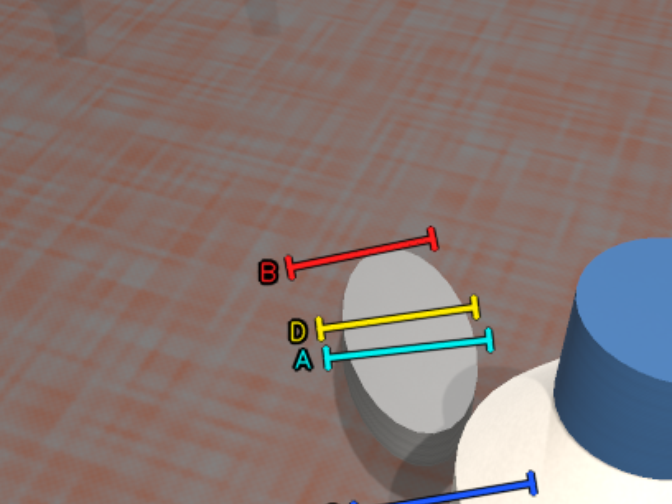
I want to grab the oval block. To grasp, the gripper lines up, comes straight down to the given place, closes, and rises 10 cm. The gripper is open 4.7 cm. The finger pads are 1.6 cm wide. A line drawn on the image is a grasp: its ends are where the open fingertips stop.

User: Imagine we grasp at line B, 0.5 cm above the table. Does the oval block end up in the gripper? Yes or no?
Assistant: No
